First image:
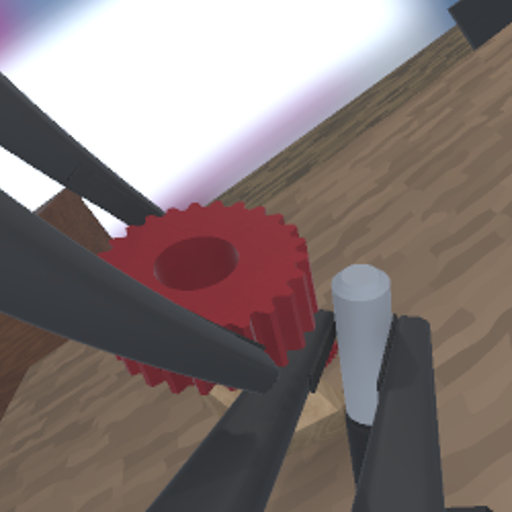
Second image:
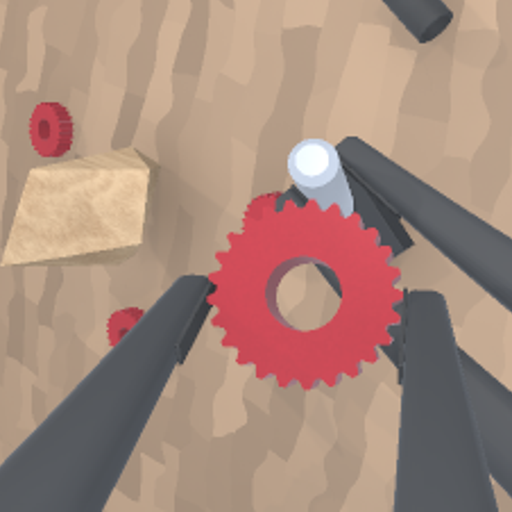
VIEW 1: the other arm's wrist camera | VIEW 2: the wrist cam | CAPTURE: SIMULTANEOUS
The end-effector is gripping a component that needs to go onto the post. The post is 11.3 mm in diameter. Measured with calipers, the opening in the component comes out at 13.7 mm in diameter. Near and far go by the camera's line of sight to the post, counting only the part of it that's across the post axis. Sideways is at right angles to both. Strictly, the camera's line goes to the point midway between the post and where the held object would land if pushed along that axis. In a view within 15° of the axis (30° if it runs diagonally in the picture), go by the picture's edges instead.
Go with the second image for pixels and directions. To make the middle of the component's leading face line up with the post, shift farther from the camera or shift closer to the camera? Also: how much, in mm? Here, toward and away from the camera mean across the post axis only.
Farther, 27 mm
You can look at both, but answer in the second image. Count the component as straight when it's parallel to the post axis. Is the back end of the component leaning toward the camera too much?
Yes
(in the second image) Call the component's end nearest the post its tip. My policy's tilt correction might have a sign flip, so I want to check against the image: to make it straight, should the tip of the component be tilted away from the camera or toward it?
The tip should be tilted toward the camera.
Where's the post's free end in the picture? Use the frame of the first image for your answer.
[359, 274]
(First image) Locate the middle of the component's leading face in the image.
[211, 314]
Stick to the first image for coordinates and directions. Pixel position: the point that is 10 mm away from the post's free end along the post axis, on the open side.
[356, 232]
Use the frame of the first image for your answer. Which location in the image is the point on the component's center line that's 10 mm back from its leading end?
[197, 268]
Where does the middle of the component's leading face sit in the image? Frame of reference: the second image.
[311, 297]
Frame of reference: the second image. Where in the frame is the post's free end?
[312, 159]
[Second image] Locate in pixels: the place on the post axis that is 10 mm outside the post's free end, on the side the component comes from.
[305, 144]
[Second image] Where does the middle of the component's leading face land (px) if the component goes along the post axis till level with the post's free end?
[316, 301]
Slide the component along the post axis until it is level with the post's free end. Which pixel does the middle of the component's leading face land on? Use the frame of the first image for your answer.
[218, 343]
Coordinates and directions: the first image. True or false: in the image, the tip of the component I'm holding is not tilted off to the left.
True
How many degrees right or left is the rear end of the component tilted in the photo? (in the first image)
3° left.
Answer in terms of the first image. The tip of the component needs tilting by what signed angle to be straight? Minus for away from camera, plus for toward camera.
+2°
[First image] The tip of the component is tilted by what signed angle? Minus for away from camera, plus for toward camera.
-2°
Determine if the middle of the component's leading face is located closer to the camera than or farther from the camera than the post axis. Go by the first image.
Closer
